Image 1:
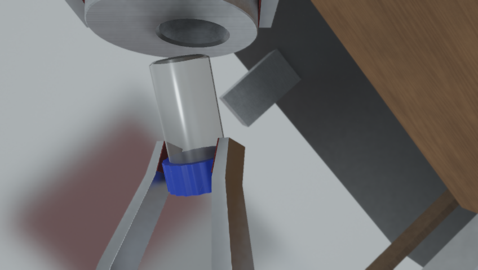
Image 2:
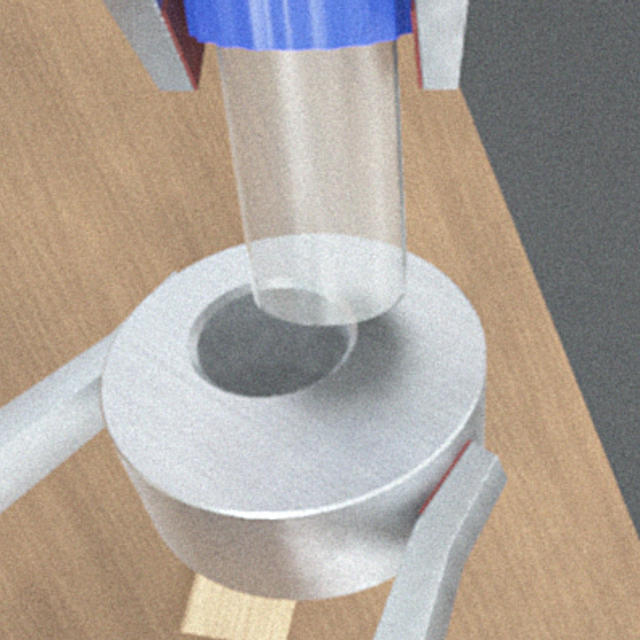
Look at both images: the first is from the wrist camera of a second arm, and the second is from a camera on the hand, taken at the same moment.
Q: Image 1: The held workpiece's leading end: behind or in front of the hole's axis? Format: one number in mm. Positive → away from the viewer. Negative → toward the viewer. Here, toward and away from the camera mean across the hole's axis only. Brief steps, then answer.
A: Image 1: leading end at (179, 59), hole at (193, 34)
Image 2: leading end at (332, 292), hole at (272, 333)
Let g be the gap along the axis, d the offset away from image 1's camera, and s the offset to the right in image 1
s ≈ -6.1 mm
In image 1 it looks 11.2 mm out along the axis: 0.93 g + 0.37 d + 0.01 s = 11.2
In image 2 it looks 12.3 mm across the axis (right is positive): 0.9 d - 0.44 s = 12.3
Solving: g = 7.9 mm, d = 10.7 mm
So: 10.7
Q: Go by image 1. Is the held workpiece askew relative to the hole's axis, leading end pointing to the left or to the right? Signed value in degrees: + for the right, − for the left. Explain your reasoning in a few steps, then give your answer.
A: Leading end at (179, 59)
50 mm back along its center line: (199, 161)
If it were straight, that would be at (177, 166)
The difference has a component of 21.9 px to the right
At about 2.14 px/mm, that's 21.9 / 2.14 = 10.2 mm
Its back end leans asin(10.2 / 50) = 12° that way, so its leading end points to the left
So: -12
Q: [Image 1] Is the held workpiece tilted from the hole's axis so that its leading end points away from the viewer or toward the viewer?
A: Toward
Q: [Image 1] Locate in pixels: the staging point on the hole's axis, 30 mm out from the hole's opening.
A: (192, 102)
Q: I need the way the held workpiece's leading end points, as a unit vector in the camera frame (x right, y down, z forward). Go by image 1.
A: [-0.17, -0.97, -0.17]
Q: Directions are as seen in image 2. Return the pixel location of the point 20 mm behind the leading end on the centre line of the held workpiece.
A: (322, 189)
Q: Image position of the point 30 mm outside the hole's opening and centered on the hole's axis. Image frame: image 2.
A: (241, 206)
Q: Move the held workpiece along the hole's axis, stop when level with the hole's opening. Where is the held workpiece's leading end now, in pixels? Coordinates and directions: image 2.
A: (337, 322)
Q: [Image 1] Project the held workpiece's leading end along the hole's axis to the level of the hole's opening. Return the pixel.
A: (179, 42)
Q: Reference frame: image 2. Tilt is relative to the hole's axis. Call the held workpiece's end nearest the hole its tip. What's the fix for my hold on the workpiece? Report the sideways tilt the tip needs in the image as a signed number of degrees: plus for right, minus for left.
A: 4°
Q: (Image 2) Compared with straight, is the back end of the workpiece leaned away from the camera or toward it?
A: Away from the camera
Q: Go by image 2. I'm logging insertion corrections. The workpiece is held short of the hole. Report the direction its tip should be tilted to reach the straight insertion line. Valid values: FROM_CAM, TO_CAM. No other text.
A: FROM_CAM
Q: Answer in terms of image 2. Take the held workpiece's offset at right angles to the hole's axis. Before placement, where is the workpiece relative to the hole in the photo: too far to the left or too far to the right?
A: It's too far to the right.
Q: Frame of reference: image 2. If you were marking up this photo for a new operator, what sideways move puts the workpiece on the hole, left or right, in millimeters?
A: Left, 12.3 mm
